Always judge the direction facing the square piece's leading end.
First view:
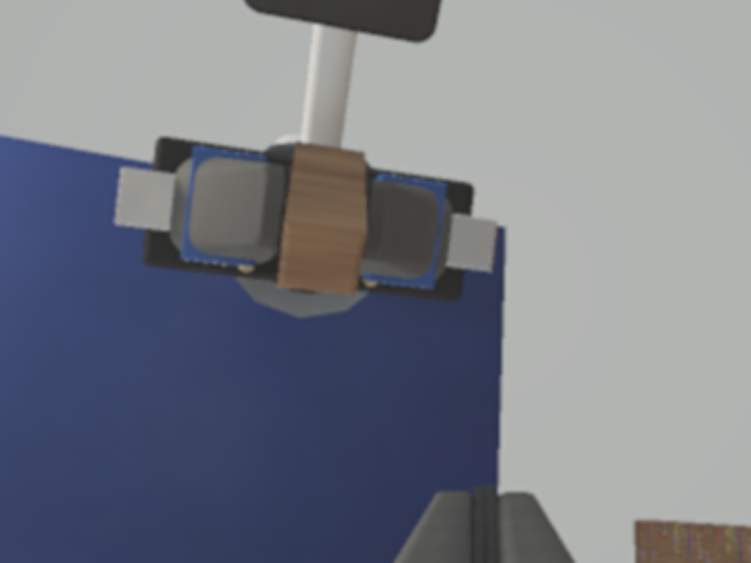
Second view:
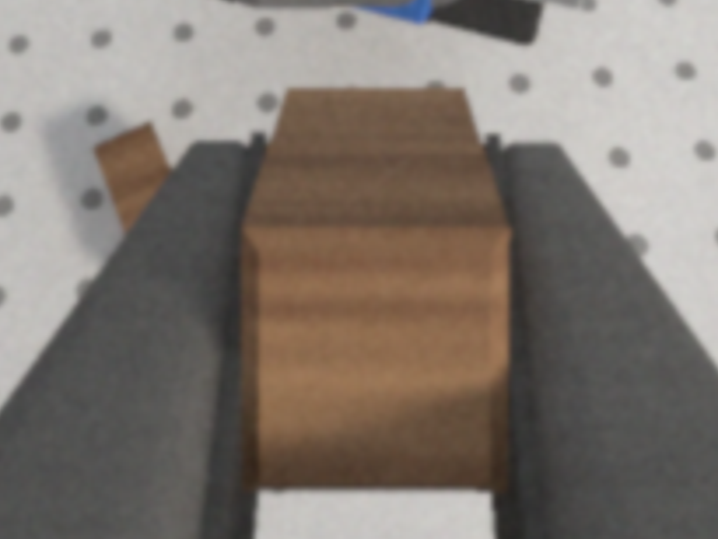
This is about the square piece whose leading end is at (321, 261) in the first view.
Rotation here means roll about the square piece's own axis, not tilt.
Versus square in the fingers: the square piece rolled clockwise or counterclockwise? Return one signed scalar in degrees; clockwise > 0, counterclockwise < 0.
0.0
